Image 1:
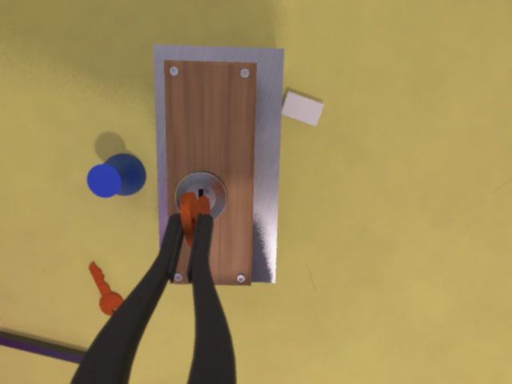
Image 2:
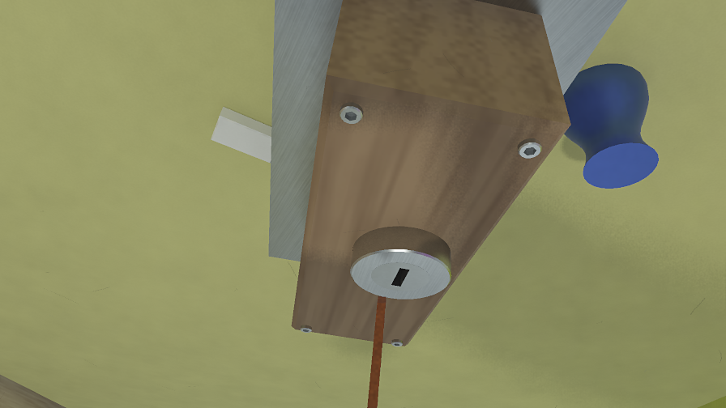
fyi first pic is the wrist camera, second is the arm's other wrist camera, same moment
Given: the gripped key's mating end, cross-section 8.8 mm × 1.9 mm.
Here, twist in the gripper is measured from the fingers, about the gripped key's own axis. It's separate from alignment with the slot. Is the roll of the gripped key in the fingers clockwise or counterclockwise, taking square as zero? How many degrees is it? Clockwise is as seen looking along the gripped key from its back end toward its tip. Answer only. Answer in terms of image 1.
Counterclockwise, 11°
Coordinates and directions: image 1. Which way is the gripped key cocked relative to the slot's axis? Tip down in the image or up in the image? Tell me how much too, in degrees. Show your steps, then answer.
Tip at (207, 200)
30 mm back along its center line: (196, 214)
If it were straight, that would be at (195, 217)
The difference has a component of 2.9 px up in the image
At about 2.57 px/mm, that's 2.9 / 2.57 = 1.1 mm
Its back end leans asin(1.1 / 30) = 2° that way, so its tip points down in the image
Final answer: Down, 2°
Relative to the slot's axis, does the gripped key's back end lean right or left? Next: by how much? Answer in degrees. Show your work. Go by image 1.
Tip at (207, 200)
30 mm back along its center line: (196, 214)
If it were straight, that would be at (195, 217)
The difference has a component of 1.0 px right
At about 2.65 px/mm, that's 1.0 / 2.65 = 0.4 mm
Its back end leans asin(0.4 / 30) = 1° that way, so its tip points left
Final answer: Right, 1°
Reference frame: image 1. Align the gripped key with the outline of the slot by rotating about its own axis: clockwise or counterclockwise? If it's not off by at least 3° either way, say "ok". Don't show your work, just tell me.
Clockwise
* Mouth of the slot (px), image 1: (200, 198)
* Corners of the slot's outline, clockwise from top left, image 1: (198, 188), (203, 188), (203, 207), (198, 207)
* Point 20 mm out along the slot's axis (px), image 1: (193, 207)
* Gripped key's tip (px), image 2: (382, 298)
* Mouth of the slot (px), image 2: (400, 277)
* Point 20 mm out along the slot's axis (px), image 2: (396, 355)
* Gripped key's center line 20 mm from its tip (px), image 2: (374, 383)
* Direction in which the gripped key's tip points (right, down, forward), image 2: [0.11, -0.81, 0.57]
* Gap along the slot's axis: 6.6 mm
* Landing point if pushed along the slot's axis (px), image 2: (383, 274)
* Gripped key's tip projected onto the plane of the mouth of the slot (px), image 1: (209, 198)
